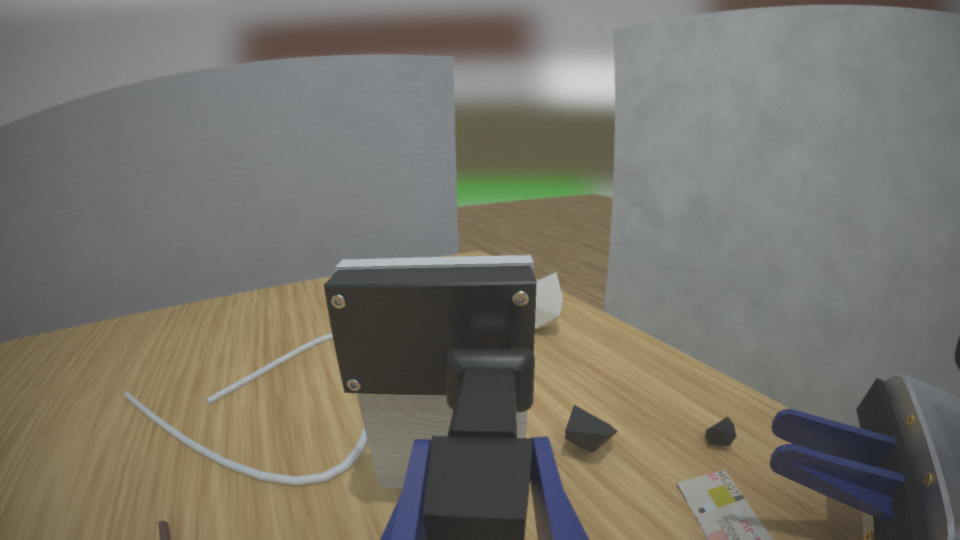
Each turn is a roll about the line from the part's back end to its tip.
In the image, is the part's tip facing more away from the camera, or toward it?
Away
